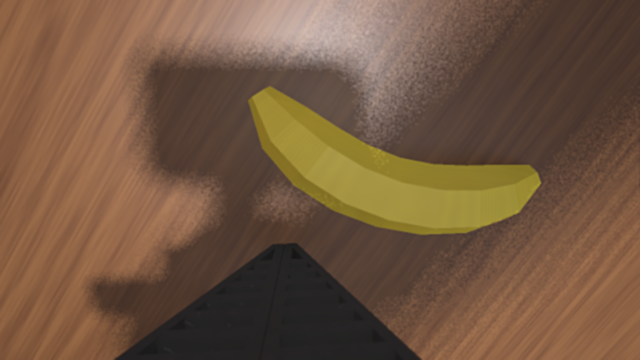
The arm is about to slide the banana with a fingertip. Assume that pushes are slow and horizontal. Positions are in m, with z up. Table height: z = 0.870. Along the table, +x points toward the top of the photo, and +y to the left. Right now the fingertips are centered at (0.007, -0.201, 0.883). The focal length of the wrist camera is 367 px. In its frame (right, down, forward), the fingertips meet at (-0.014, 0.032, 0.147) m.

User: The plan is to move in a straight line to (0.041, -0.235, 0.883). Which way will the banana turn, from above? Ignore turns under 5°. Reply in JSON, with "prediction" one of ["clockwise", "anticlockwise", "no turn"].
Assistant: {"prediction": "clockwise"}
